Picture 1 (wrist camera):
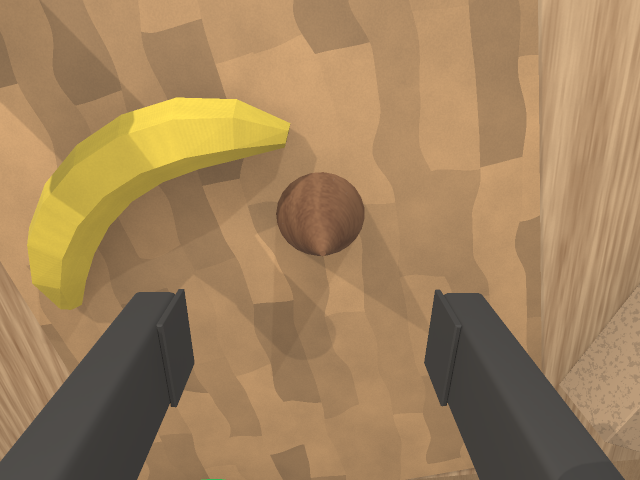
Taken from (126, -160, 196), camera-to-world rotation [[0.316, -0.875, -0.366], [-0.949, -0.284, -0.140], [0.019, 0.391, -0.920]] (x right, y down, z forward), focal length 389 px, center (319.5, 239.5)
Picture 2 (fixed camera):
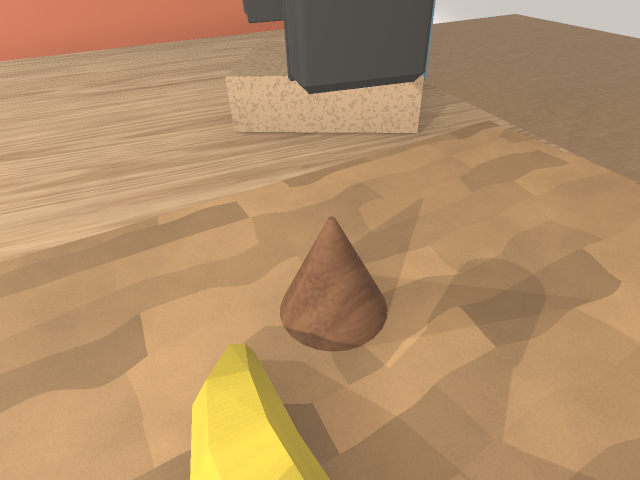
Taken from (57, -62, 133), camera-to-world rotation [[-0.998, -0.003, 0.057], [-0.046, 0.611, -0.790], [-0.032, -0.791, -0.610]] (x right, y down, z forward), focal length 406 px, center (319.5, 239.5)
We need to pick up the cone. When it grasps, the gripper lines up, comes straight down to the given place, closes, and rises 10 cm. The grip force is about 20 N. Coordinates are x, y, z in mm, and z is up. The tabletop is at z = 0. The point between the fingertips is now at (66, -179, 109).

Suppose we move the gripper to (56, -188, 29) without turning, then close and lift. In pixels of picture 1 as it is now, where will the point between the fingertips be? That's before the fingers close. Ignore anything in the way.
(322, 248)

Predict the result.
It's held firmly, and lifts cleanly.
